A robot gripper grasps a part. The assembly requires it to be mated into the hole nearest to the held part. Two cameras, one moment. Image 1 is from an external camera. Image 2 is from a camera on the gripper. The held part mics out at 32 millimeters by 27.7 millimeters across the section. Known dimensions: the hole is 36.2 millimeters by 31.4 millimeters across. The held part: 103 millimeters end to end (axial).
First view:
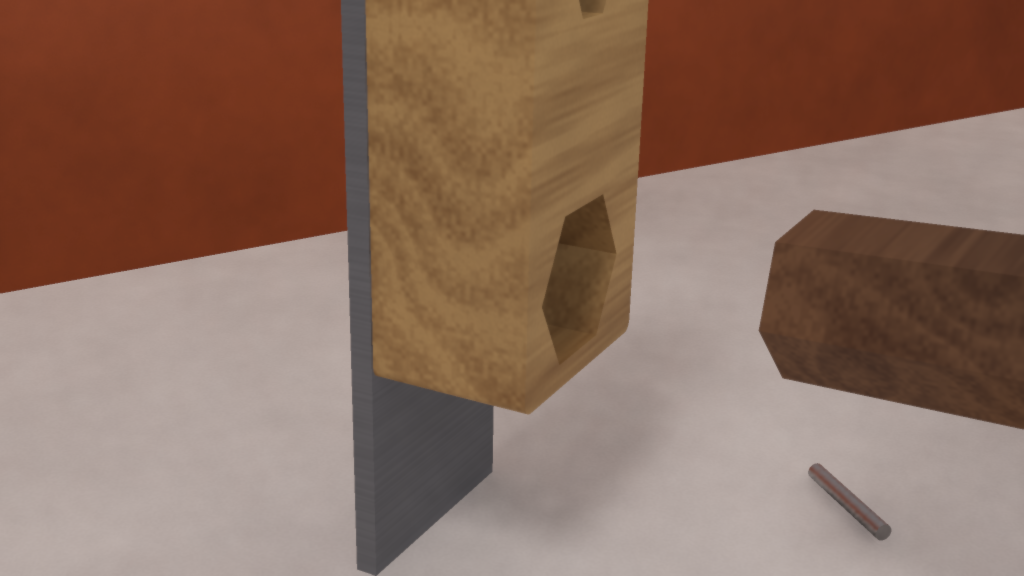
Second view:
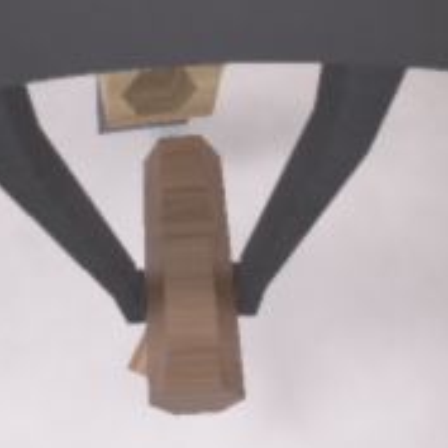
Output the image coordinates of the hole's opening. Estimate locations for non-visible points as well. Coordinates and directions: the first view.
(581, 279)

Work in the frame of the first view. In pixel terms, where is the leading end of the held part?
(798, 293)

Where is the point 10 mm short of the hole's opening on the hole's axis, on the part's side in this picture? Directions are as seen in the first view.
(626, 287)

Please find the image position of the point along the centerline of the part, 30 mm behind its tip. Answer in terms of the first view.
(960, 320)

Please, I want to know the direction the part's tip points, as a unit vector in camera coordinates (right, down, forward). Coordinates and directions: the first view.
[-0.79, -0.15, 0.60]

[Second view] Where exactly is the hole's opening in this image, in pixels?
(159, 92)

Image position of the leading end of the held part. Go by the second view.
(181, 159)

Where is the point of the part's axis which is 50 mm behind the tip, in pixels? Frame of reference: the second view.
(188, 261)

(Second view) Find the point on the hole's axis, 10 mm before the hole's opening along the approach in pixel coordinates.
(164, 107)

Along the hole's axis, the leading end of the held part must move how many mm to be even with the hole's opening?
44 mm

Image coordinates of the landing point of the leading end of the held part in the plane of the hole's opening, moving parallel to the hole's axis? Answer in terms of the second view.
(161, 84)

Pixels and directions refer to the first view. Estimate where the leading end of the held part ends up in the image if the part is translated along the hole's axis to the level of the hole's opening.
(583, 253)

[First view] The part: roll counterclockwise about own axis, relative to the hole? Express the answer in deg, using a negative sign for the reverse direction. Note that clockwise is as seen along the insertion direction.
8

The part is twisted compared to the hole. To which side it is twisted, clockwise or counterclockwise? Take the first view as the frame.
Counterclockwise

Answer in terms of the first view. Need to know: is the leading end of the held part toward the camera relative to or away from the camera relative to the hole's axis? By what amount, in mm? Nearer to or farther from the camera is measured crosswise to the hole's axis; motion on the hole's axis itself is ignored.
toward, 2 mm

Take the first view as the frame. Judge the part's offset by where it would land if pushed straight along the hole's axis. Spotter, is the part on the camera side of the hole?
Yes

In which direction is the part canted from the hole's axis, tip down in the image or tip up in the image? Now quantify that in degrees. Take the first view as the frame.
down, 1°

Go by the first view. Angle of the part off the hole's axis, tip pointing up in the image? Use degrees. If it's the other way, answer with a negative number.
-1

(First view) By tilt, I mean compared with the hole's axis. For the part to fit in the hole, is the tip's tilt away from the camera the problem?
Yes

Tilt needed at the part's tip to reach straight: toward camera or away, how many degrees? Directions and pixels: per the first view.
Toward, 11°

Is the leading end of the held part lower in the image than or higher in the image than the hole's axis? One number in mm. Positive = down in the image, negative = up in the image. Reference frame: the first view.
-5

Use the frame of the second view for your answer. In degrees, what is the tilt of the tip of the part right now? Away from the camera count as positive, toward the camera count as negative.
+7°

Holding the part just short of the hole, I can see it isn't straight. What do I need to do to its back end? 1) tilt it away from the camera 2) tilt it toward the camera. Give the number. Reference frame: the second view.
1
